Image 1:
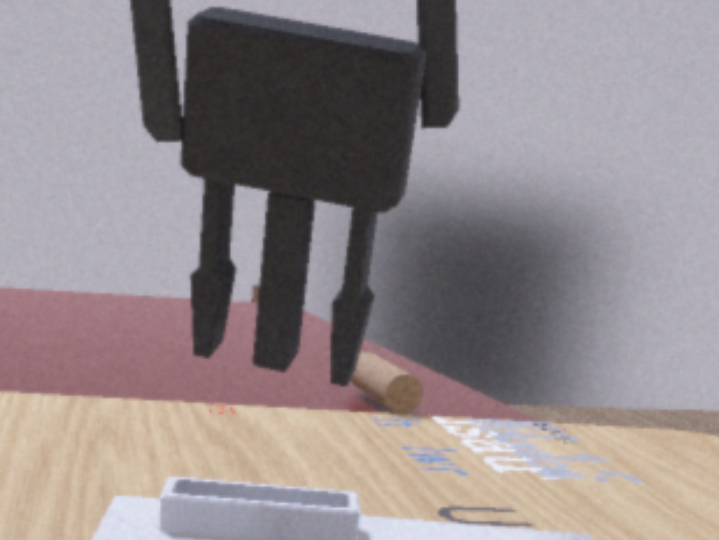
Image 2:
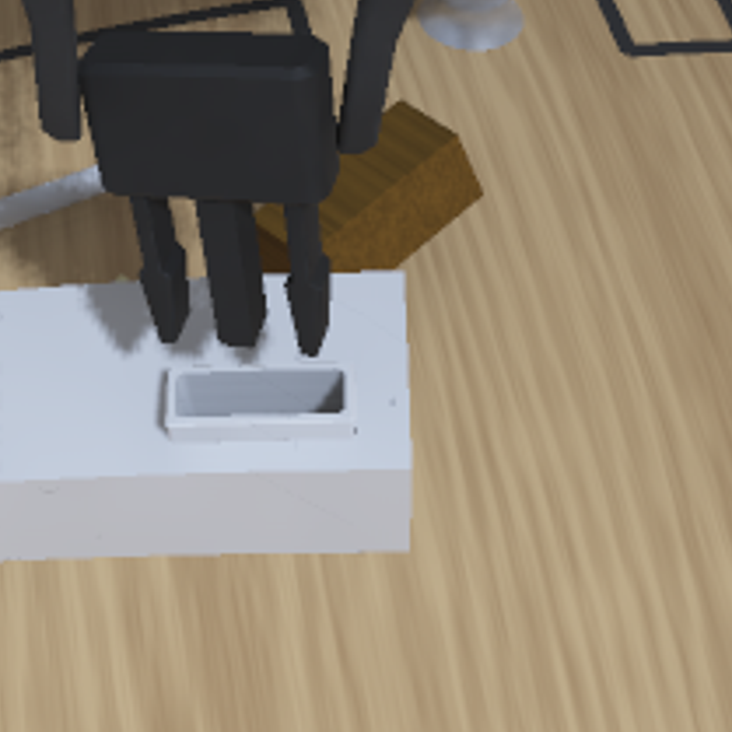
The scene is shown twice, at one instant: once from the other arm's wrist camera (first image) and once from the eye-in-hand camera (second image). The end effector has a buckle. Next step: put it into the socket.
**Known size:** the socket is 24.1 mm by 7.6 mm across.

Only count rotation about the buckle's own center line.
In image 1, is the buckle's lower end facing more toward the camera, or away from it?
away
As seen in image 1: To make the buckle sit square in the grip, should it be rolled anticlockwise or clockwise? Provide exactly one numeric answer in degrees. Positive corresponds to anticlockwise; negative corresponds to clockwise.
14.8
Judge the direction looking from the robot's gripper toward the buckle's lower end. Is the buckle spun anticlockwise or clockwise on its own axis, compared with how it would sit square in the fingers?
clockwise
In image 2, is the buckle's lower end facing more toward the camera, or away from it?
away
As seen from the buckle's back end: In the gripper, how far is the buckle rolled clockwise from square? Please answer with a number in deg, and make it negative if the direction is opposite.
14.8
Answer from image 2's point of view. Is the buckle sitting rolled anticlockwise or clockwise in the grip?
clockwise
